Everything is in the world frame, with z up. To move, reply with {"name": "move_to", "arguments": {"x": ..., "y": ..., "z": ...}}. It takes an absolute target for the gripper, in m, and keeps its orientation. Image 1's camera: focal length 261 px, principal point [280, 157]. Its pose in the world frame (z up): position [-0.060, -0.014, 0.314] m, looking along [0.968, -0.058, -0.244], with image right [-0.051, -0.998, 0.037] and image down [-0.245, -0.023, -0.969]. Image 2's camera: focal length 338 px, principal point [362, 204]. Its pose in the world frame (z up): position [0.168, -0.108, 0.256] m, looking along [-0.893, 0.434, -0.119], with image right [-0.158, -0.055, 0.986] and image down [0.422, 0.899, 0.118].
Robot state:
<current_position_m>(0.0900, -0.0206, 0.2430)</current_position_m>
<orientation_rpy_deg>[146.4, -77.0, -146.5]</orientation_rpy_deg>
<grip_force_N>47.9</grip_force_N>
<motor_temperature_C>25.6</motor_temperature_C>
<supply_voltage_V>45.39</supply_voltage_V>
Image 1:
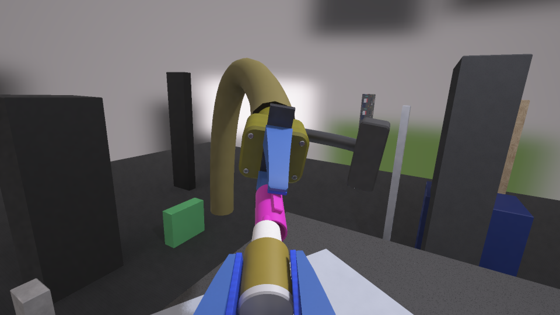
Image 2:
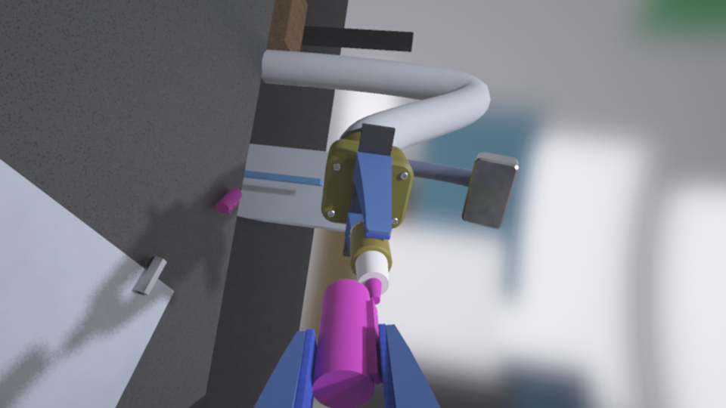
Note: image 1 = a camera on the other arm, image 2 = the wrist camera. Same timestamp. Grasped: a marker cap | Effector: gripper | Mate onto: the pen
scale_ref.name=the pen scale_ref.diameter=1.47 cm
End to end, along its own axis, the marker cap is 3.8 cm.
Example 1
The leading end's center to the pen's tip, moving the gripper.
{"name": "move_to", "arguments": {"x": 0.0866, "y": -0.0179, "z": 0.2538}}
